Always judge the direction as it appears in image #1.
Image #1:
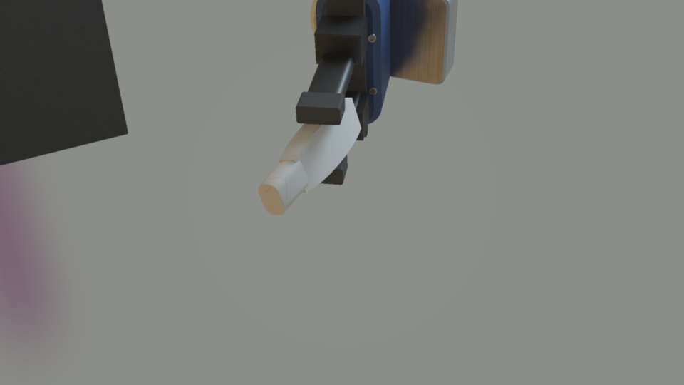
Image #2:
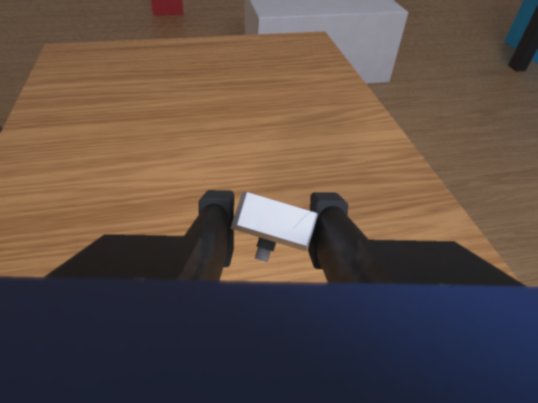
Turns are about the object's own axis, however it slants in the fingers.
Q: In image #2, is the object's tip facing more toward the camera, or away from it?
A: away

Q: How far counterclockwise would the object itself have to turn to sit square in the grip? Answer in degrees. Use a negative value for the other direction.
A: -16
